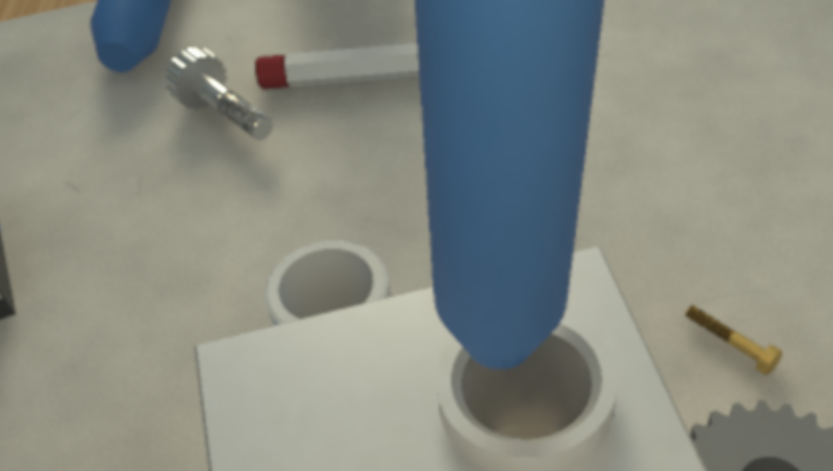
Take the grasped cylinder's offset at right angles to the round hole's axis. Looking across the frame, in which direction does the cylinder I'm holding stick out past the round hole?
To the left.
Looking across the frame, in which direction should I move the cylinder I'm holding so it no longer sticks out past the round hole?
To the right.
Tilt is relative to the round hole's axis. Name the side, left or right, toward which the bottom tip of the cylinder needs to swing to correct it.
right
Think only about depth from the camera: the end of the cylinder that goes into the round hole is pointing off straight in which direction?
Away from the camera
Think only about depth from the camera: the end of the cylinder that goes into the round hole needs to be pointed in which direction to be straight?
Toward the camera
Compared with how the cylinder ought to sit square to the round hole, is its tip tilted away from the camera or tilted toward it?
Away from the camera
